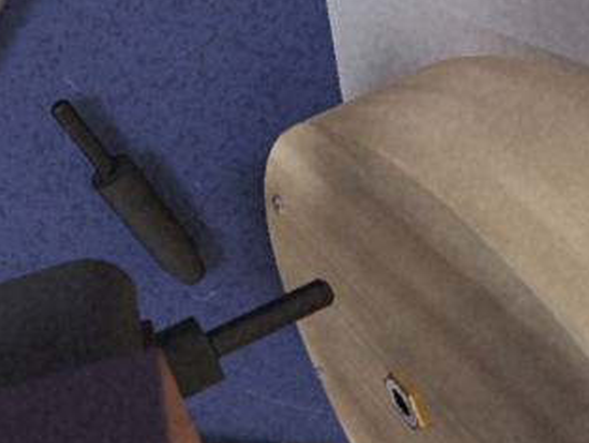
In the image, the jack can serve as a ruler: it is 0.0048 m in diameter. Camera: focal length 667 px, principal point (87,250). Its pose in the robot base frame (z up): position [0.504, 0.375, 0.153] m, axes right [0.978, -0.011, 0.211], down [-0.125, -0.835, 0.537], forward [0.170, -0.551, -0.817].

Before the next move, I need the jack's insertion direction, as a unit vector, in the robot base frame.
[0.93, 0.36, 0.00]
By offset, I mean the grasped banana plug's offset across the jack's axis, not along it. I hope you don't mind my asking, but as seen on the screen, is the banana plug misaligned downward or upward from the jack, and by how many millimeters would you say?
Upward, 18.6 mm
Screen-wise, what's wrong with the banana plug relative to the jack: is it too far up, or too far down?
It's too far up on the screen.
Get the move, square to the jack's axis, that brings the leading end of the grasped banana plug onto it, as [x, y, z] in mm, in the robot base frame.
[11.4, -29.7, -1.1]
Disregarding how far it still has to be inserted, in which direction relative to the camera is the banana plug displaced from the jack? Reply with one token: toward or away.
toward
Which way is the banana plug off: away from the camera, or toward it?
toward
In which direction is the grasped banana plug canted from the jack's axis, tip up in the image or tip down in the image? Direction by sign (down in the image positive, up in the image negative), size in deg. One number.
-2
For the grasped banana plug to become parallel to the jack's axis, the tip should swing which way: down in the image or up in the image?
down
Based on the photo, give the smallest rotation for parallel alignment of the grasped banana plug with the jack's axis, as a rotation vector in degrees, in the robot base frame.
[1, -3, 1]
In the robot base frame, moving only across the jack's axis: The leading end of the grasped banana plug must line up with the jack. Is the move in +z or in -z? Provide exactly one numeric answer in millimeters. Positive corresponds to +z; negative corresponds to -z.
-1.1
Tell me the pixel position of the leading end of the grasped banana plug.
(328,289)
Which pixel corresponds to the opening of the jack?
(401,402)
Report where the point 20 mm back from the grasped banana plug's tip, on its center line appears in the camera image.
(194,354)
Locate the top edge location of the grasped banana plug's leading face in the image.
(323,280)
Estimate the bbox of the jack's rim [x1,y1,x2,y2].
[392, 388, 410, 416]
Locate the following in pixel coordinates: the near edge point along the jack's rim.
(405,401)
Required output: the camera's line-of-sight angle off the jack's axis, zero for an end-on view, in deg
75°
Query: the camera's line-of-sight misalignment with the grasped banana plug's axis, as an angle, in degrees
73°
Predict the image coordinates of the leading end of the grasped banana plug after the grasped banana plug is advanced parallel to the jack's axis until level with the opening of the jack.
(384,264)
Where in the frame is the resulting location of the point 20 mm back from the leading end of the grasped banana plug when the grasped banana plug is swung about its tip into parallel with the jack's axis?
(192,350)
